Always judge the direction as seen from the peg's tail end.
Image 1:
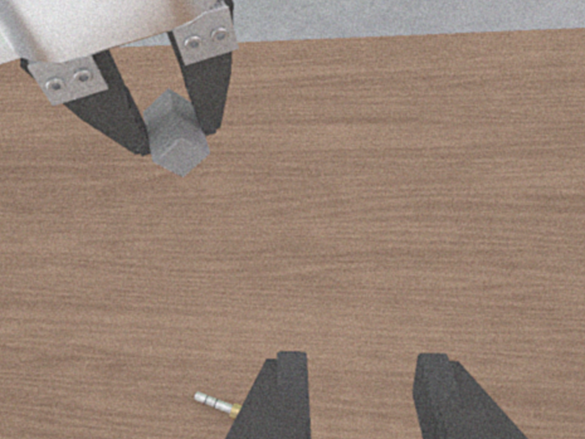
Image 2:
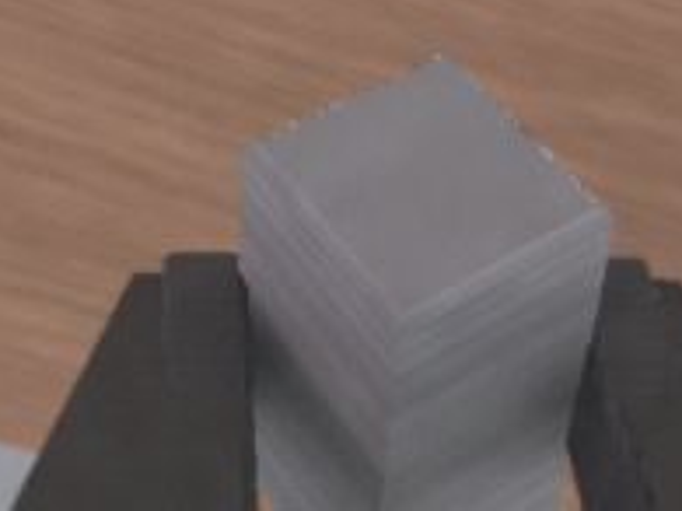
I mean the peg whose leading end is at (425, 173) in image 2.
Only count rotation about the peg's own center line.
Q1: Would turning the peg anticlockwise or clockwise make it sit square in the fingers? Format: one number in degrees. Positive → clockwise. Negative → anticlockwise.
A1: -31
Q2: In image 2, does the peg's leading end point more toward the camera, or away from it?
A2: toward
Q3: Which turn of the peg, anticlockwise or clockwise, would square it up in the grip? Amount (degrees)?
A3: anticlockwise, 31°
